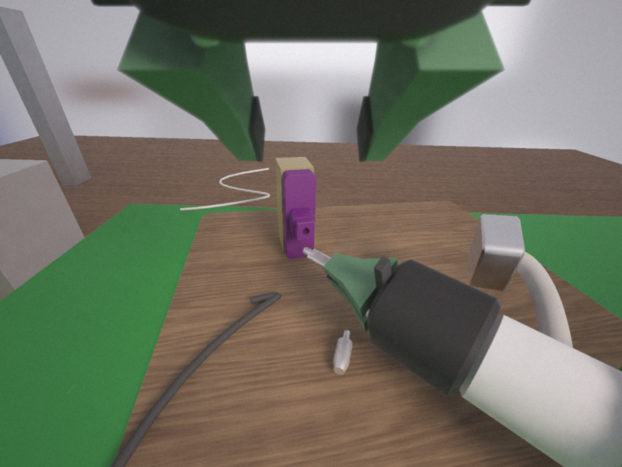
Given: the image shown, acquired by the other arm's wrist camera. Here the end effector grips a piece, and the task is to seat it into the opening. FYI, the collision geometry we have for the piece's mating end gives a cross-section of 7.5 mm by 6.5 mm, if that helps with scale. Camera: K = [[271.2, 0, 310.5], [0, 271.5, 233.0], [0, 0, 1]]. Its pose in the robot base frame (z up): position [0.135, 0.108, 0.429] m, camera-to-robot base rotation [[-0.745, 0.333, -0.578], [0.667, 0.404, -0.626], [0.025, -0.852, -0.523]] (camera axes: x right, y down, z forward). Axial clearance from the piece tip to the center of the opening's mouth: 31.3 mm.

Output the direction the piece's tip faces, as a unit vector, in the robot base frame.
[0.09, -1.00, 0.00]
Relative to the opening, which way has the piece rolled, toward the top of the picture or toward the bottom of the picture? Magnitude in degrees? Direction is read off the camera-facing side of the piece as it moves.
Can't tell exactly from this view: somewhere between 8° down and 46° down. A closer look or another angle would help.
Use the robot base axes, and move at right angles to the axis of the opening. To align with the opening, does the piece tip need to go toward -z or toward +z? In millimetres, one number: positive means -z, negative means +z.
-0.4
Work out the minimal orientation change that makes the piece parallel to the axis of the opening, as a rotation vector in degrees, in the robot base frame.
[0, 0, -33]
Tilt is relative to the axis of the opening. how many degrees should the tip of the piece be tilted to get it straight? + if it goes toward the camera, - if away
-12°
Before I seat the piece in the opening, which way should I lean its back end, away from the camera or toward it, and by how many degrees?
Toward the camera, by 12 degrees.
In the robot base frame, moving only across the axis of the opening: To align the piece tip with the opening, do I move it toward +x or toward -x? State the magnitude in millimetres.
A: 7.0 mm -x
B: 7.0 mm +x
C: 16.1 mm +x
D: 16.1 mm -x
A
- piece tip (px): (305, 250)
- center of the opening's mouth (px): (305, 231)
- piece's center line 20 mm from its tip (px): (322, 259)
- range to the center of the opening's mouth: 27.1 cm
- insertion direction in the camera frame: [-0.24, -0.51, 0.82]
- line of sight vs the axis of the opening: 34°
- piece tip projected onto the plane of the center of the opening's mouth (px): (298, 232)
